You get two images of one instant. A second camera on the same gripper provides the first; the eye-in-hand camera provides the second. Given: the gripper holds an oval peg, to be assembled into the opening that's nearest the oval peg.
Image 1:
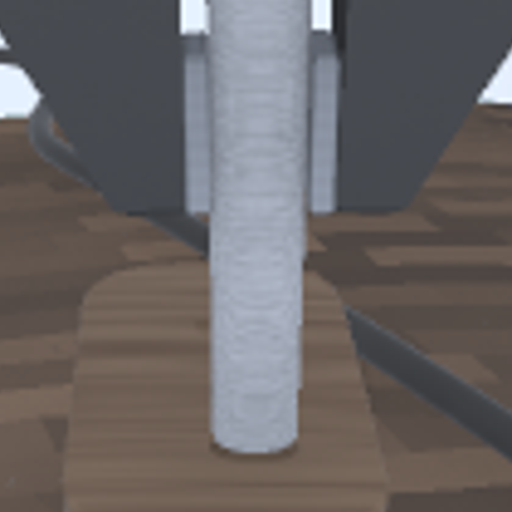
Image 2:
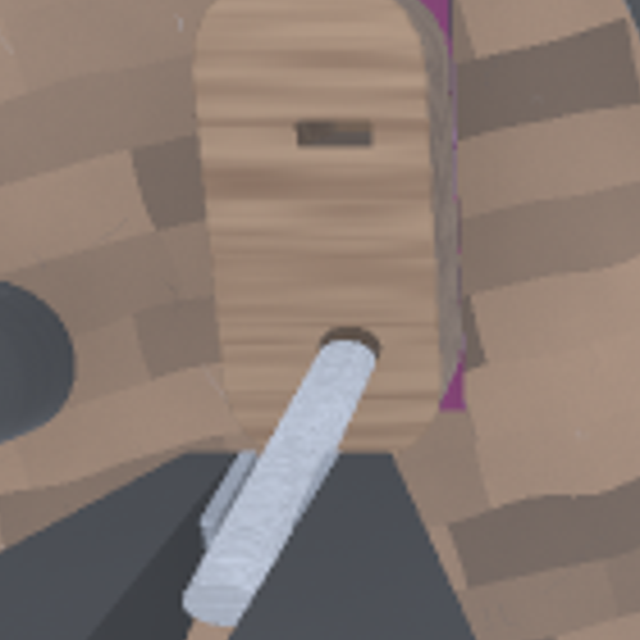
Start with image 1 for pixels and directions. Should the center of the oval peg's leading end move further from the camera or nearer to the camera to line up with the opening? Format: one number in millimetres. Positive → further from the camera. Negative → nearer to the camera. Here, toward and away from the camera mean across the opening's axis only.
1

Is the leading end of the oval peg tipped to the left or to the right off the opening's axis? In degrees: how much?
right, 1°

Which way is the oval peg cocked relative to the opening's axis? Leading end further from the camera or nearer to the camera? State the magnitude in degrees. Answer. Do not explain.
further, 11°

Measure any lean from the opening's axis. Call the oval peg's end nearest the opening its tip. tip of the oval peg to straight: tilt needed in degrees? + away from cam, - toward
-11°
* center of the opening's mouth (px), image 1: x=254, y=447
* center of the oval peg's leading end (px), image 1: x=255, y=436
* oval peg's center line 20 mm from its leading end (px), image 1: x=257, y=260
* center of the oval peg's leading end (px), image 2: x=347, y=358
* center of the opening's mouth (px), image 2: x=349, y=348
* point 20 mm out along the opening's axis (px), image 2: x=314, y=393
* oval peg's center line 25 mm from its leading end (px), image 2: x=298, y=454
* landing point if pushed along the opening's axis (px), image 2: x=350, y=354
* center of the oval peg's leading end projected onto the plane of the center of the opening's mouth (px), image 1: x=254, y=451

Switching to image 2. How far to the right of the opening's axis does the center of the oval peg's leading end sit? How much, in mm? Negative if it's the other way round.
0

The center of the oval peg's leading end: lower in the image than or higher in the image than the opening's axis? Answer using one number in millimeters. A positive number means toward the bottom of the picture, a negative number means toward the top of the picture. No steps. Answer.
1
